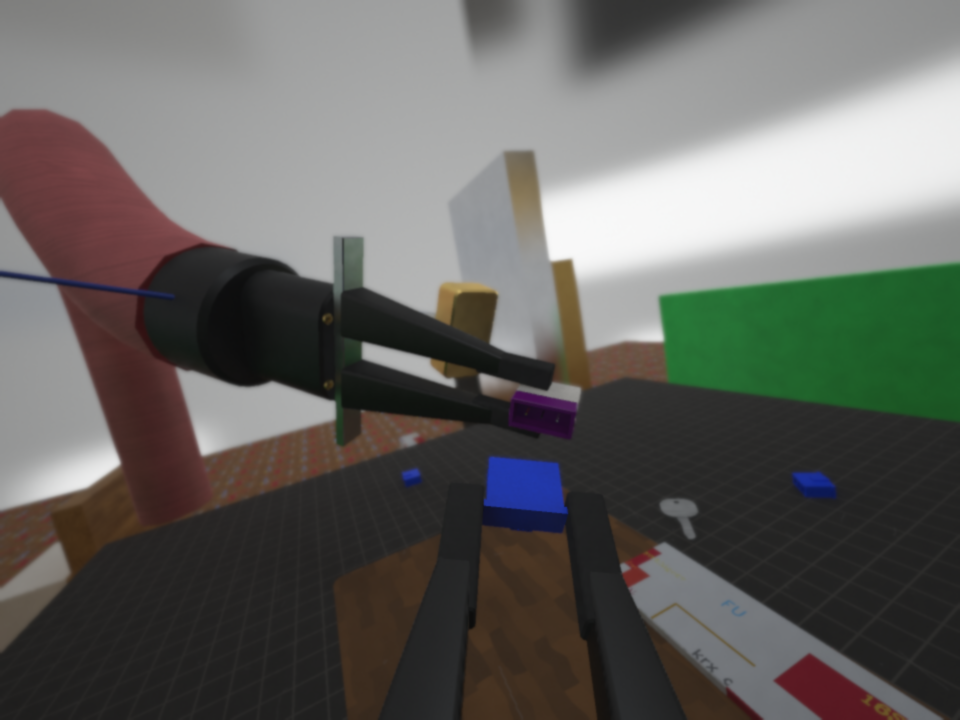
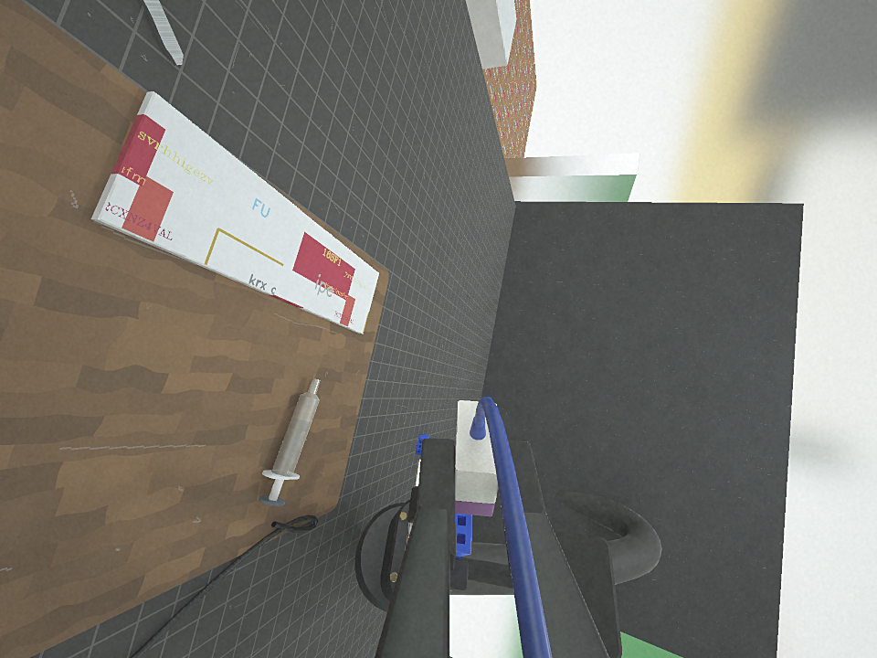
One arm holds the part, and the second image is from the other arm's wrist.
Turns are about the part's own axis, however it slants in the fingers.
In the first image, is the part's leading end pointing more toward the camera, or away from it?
Away
